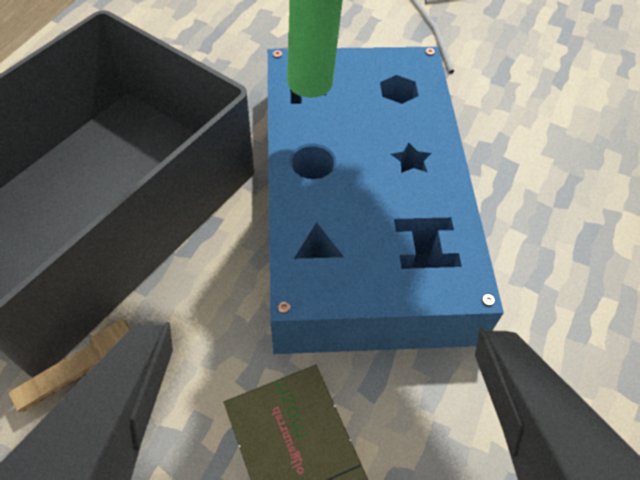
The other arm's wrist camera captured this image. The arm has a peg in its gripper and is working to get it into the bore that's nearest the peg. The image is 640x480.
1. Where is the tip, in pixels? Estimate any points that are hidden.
(309, 80)

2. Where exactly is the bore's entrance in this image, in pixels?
(312, 161)

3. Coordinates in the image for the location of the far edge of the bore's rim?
(313, 145)

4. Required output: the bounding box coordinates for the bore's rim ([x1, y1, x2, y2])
[291, 145, 334, 177]

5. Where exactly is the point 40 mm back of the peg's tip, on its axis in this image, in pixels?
(315, 1)

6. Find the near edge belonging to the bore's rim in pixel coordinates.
(312, 177)

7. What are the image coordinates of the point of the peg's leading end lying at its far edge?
(310, 64)

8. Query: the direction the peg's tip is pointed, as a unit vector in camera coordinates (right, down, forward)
[-0.06, 0.51, 0.86]

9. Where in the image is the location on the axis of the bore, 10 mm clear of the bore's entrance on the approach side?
(313, 146)

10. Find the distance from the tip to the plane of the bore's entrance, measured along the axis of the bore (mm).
37.5 mm

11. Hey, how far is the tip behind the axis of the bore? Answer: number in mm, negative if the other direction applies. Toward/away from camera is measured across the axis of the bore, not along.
12.7

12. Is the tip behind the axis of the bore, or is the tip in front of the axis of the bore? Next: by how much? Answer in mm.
behind, 12.7 mm

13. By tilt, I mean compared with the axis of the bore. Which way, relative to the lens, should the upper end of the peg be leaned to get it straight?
Away from the lens

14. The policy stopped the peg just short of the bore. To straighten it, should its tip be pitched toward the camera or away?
Its tip should be pitched toward the camera.

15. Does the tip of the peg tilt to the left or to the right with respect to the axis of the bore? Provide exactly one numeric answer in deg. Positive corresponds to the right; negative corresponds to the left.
-2

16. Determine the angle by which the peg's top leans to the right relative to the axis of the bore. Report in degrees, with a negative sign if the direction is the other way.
2

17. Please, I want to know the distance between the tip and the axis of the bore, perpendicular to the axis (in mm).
12.8 mm
